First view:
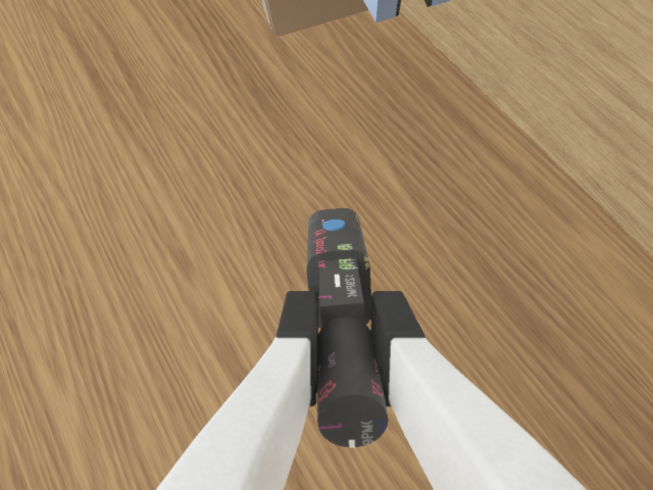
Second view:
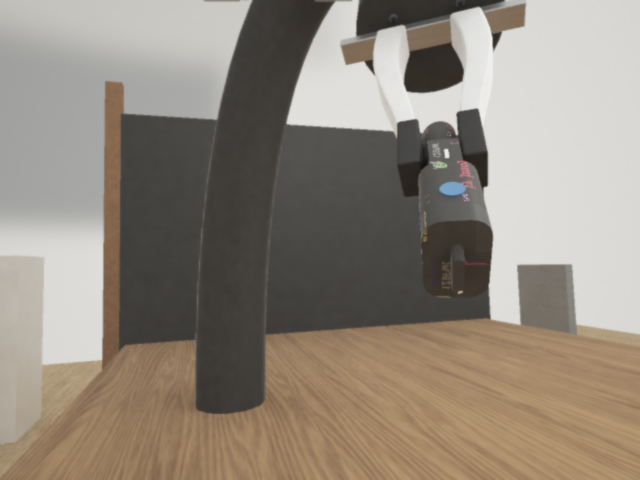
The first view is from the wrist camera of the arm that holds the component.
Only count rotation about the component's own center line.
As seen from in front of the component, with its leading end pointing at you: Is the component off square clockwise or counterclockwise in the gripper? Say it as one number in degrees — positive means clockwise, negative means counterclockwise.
5
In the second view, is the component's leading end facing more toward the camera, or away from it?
toward
